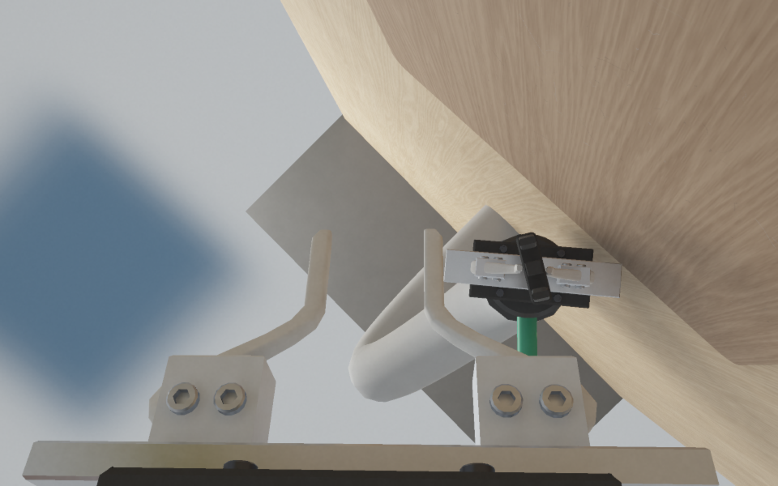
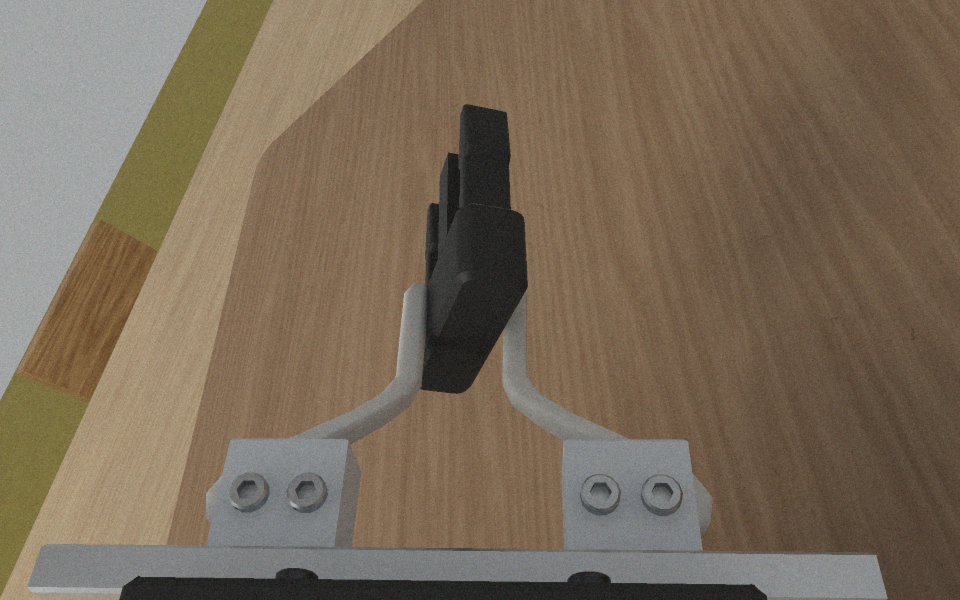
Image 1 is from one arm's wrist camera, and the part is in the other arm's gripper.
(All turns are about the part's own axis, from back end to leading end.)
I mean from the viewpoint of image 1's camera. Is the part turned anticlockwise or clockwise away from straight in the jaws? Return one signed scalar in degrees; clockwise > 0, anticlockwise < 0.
-18.4

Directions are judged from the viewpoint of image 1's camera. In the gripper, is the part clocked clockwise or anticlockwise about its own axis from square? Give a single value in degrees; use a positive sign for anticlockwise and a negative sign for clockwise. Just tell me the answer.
+18.4

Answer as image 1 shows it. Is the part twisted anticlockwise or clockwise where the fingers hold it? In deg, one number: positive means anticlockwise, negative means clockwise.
+18.4

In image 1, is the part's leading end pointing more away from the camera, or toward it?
toward

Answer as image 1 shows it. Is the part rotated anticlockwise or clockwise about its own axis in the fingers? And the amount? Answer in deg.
anticlockwise, 18.4°
